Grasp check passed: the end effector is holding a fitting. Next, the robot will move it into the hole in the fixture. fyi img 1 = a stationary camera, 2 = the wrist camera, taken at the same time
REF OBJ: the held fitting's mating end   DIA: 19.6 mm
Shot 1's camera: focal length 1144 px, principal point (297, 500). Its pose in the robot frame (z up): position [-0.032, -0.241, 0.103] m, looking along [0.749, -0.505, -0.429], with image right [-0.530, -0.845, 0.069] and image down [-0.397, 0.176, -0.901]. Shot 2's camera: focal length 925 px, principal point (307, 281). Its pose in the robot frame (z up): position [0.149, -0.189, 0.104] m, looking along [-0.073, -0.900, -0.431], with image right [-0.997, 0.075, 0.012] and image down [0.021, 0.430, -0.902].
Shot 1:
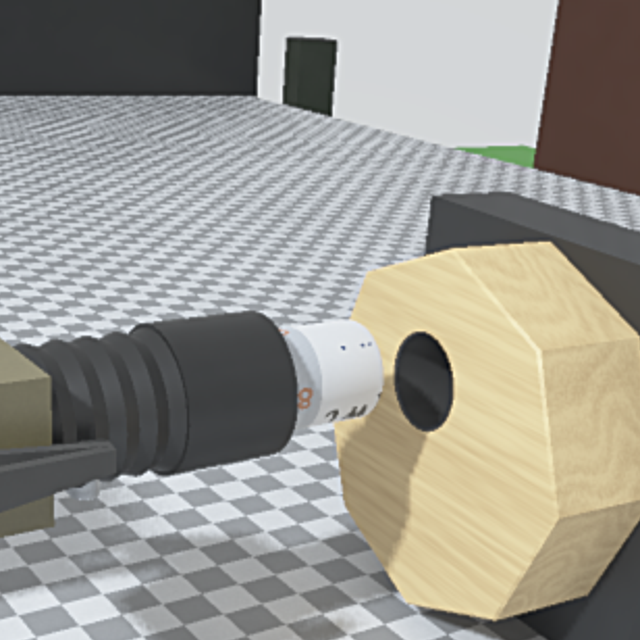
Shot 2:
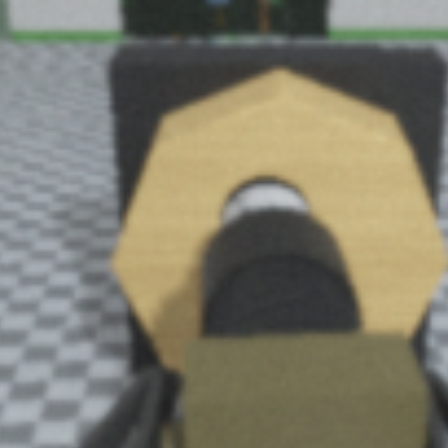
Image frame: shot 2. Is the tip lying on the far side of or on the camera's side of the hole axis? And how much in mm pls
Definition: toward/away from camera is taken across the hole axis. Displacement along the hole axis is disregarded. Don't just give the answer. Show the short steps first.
Shot 2: tip at (266, 227), hole at (266, 218)
Shot 1: tip at (354, 368), hole at (422, 381)
Let g be the gap along the axis, d the offset away from shot 2's camera, and s the offset to the right in shot 2
s ≈ 0.0 mm
In shot 2 it looks 1.9 mm out along the axis: 0.37 g + 0.93 d = 1.9
In shot 1 it looks 13.0 mm out along the axis: 0.81 g + 0.23 d - 0.54 s = 13.0
Solving: g = 17.4 mm, d = -4.9 mm
Final answer: camera's side, 4.9 mm
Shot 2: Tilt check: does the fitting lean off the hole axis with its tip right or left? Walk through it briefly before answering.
Tip at (266, 227)
50 mm back along its center line: (284, 343)
If it were straight, that would be at (268, 344)
The difference has a component of 16.7 px right
At about 6.13 px/mm, that's 16.7 / 6.13 = 2.7 mm
Its back end leans asin(2.7 / 50) = 3° that way, so its tip points left
Final answer: left
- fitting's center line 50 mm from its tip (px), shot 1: (127, 404)
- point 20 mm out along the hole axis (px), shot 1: (342, 393)
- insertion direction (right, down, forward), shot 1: [0.86, -0.16, 0.48]
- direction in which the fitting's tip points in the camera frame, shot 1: [0.83, -0.19, 0.52]
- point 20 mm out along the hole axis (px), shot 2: (266, 253)
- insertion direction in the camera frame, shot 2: [-0.05, -0.43, 0.90]
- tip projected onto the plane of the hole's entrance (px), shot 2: (265, 198)
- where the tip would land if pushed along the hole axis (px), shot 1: (425, 359)
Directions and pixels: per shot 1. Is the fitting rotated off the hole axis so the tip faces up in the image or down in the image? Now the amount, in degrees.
up, 1°
